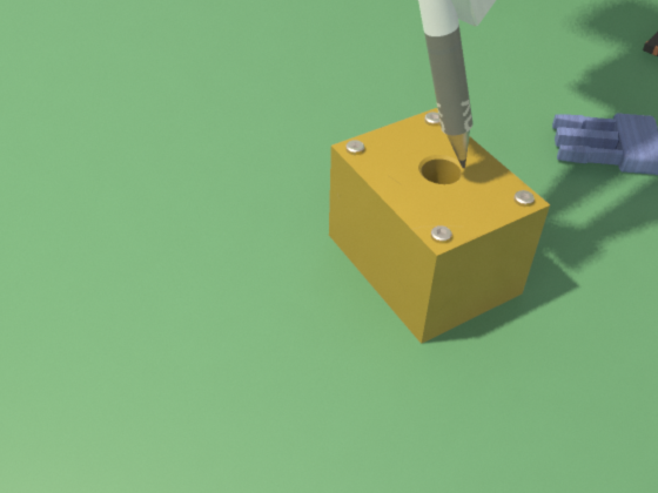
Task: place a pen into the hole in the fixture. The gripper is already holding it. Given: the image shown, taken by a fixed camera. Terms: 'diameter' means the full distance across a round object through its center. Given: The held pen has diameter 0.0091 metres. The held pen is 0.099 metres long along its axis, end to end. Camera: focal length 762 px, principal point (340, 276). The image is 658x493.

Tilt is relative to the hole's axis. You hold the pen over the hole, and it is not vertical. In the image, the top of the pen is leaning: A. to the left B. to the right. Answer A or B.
A
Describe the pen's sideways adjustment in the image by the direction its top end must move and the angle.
Right, 15.4°
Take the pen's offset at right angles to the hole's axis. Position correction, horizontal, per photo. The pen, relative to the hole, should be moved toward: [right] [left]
Left
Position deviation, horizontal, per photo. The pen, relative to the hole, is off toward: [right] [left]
Right
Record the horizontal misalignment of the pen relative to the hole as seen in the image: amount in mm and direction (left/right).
6 mm right
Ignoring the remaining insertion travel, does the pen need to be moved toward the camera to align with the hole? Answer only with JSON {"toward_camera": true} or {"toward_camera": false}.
{"toward_camera": false}
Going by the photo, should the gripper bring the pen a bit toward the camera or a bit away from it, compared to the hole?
A bit away from the camera, 3 mm.
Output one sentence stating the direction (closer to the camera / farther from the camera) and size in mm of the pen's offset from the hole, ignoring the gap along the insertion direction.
The pen is 3 mm closer to the camera.
